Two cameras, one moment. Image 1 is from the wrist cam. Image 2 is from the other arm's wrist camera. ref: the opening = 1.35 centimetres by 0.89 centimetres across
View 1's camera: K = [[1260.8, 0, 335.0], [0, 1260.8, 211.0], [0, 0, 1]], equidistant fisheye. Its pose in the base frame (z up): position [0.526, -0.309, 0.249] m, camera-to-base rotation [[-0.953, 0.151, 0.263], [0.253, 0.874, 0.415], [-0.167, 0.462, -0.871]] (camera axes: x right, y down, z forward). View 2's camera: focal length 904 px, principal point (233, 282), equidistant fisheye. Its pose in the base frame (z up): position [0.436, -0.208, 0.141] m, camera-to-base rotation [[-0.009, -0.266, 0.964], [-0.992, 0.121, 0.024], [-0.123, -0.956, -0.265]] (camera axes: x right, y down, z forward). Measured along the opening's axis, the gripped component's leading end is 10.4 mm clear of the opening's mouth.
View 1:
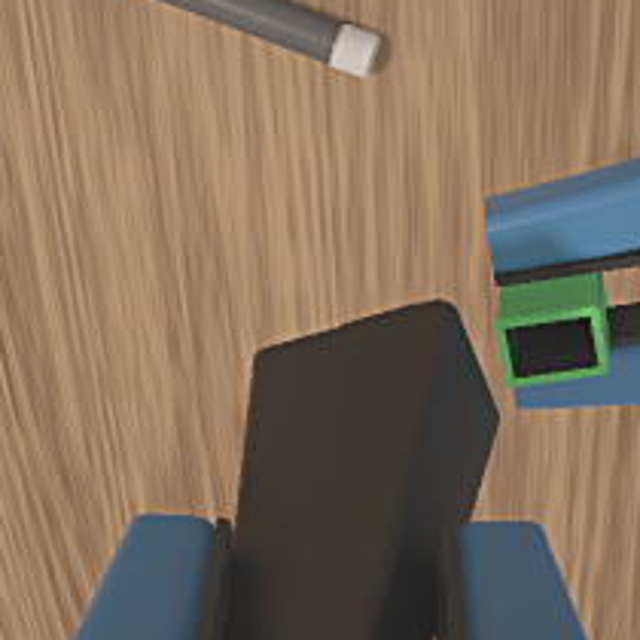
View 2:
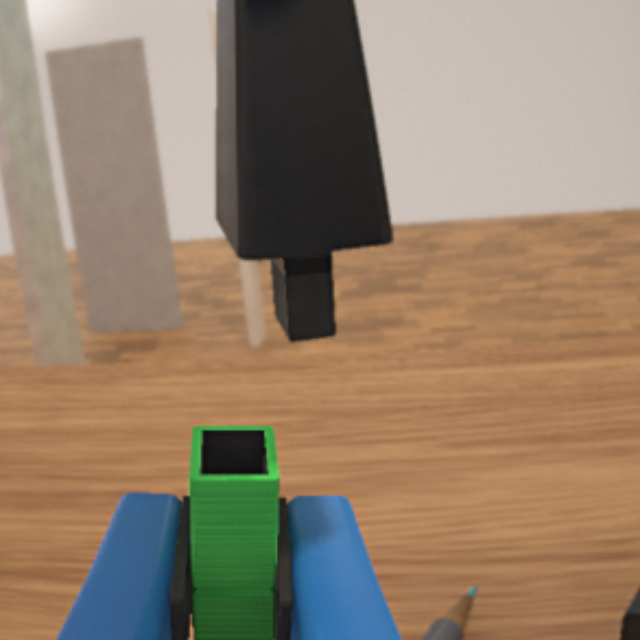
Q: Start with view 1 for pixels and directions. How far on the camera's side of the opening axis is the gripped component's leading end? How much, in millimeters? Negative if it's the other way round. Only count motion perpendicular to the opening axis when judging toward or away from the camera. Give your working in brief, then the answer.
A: View 1: tip at (388, 332), opening at (551, 347)
View 2: tip at (304, 327), opening at (233, 451)
Let g be the gap along the axis, d the offset away from view 1's camera, and s the offset to the right in view 1
s ≈ -24.6 mm
In view 1 it looks -0.8 mm out along the axis: 0.45 g + 0.89 d + 0.13 s = -0.8
In view 2 it looks 19.3 mm out along the axis: 0.89 g + 0.16 d - 0.43 s = 19.3
Solving: g = 10.2 mm, d = -2.5 mm
=> 2.5
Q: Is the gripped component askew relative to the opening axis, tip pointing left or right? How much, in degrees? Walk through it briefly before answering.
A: Tip at (388, 332)
50 mm back along its center line: (343, 553)
If it were straight, that would be at (322, 524)
The difference has a component of 25.1 px right
At about 8.84 px/mm, that's 25.1 / 8.84 = 2.8 mm
Its tail end leans asin(2.8 / 50) = 3° that way, so its tip points left
=> left, 3°
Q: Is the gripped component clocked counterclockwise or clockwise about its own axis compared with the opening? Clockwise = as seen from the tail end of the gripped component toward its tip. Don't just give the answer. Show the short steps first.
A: Across its tip, its midline runs from (353, 342) to (424, 322)
Matched to the opening, that would run from (351, 337) to (425, 326)
So it's rolled about 8° counterclockwise
=> counterclockwise
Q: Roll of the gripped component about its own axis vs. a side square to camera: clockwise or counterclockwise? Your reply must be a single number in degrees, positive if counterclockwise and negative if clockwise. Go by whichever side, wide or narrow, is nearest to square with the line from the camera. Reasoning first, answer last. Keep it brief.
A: Across its tip, its midline runs from (353, 342) to (424, 322)
Square to the camera, that would run from (350, 324) to (426, 339)
So it's rolled about 31° counterclockwise
=> 31
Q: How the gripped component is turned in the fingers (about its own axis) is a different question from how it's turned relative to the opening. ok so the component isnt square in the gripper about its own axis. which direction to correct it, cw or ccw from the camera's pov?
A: cw
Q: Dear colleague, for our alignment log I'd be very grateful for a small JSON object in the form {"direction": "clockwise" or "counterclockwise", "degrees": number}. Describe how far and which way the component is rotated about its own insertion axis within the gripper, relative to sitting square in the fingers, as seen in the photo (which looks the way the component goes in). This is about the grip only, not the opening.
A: {"direction": "counterclockwise", "degrees": 23}
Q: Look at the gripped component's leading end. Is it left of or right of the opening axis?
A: left
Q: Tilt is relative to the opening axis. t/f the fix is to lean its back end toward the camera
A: true
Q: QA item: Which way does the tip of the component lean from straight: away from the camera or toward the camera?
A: The tip leans 4° toward the camera.
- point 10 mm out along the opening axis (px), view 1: (549, 378)
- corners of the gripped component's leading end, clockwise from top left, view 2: (276, 318), (317, 312), (334, 336), (290, 343)
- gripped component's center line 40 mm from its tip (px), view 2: (286, 68)
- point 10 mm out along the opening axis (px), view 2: (233, 384)
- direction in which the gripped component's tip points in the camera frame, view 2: [0.08, 0.95, 0.31]
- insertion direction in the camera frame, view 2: [0.00, 0.96, 0.28]
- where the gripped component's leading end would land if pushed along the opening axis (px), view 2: (302, 388)
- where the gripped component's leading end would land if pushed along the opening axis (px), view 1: (398, 303)
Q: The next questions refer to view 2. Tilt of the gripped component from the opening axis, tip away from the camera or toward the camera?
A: away
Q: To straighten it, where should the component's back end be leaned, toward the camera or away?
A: It should be leaned away from the camera.
